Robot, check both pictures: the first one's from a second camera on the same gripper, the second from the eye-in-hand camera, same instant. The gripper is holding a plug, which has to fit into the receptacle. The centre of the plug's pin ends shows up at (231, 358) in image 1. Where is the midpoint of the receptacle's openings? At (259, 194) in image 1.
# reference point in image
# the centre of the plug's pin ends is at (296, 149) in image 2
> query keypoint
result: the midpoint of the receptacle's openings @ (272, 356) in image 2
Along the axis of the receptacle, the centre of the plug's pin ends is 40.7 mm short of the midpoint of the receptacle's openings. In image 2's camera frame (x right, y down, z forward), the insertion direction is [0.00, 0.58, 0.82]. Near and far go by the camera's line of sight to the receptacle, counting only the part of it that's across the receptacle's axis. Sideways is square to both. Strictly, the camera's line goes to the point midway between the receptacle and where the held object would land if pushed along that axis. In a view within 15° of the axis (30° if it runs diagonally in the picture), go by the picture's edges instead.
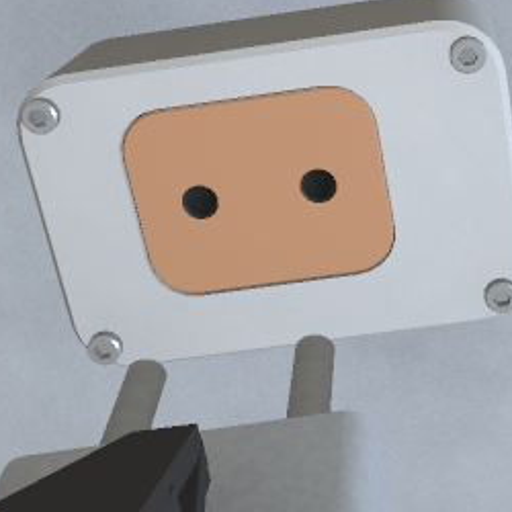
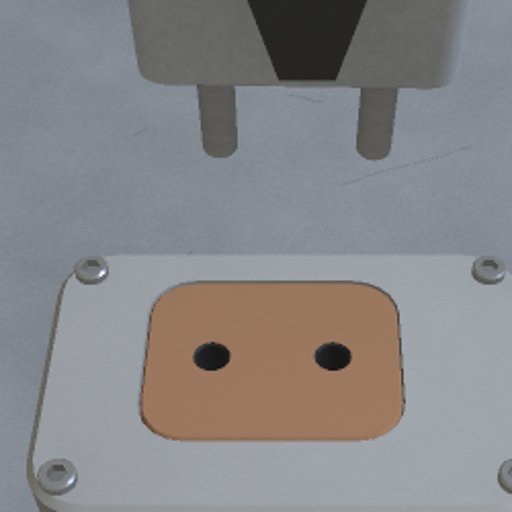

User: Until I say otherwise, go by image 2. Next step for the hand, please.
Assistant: Swing the plug's tail end 7° further from the camera, pivoting on its tip. Shift the plug 4 mm to the left and 1 mm further from the camera. Then guide it straight in.
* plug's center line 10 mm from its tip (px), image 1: (215, 431)
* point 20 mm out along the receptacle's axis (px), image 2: (268, 264)
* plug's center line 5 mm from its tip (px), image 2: (297, 118)
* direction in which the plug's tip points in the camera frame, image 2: [-0.02, 0.47, 0.88]
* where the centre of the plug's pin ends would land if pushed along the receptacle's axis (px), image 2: (299, 360)
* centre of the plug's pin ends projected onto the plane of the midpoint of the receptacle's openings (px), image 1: (286, 195)
